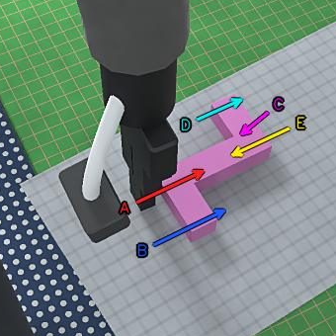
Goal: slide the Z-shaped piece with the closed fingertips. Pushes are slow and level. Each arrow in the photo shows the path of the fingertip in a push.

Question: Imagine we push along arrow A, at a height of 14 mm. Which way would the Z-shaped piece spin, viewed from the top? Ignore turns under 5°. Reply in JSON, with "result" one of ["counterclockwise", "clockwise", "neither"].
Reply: {"result": "neither"}

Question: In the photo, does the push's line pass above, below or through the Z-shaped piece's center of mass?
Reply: Through it

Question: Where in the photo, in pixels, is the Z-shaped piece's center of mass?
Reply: (213, 165)
